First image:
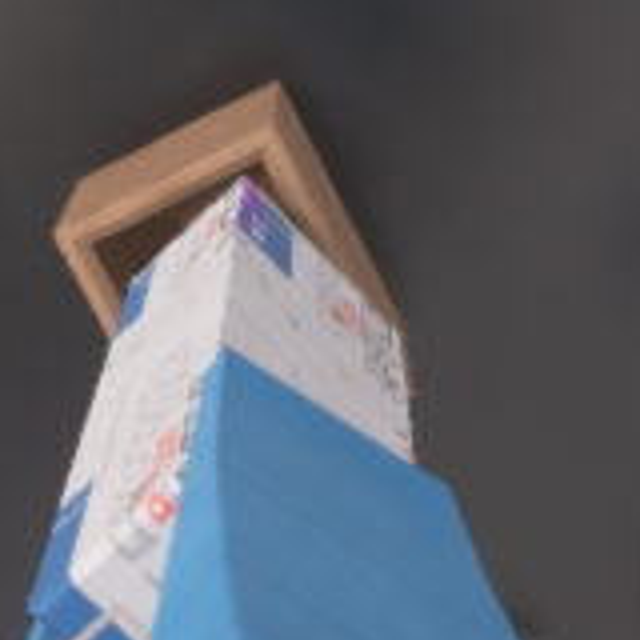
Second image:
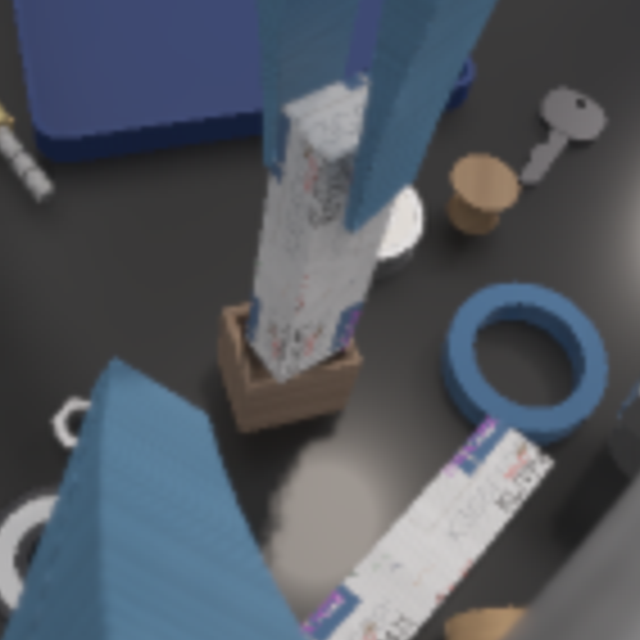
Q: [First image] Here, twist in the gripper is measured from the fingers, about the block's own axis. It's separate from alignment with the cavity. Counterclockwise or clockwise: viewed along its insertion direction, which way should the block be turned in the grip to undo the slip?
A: It should be turned counterclockwise in the grip.
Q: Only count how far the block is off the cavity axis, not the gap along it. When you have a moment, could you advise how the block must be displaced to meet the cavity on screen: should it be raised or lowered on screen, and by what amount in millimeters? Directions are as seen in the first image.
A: Lowered, 1.6 mm
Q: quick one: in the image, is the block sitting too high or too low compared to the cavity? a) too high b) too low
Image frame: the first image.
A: a
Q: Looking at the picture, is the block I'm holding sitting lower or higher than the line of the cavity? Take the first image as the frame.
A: higher
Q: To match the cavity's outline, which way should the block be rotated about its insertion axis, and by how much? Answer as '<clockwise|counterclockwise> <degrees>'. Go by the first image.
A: clockwise 17
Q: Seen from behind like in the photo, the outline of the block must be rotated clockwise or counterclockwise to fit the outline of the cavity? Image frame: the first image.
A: clockwise
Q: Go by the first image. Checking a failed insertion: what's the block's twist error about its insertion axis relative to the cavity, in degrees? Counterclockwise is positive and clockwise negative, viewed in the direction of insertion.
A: 17°
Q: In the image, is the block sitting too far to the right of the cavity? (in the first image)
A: Yes
